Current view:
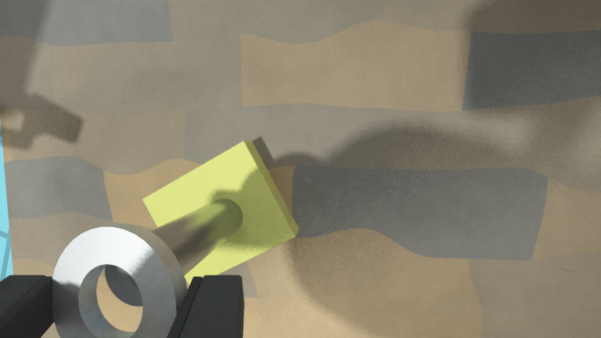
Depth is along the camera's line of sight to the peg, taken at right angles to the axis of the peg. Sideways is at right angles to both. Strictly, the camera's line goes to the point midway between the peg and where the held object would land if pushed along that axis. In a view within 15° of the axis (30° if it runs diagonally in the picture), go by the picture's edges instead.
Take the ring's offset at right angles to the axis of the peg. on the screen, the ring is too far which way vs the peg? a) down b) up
a
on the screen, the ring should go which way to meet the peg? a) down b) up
b
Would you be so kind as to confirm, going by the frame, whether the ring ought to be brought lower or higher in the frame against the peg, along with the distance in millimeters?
Higher, 3.0 mm
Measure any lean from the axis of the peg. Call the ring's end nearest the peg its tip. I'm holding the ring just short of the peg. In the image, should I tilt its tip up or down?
Up
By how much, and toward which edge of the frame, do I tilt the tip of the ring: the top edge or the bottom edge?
7° toward the top edge
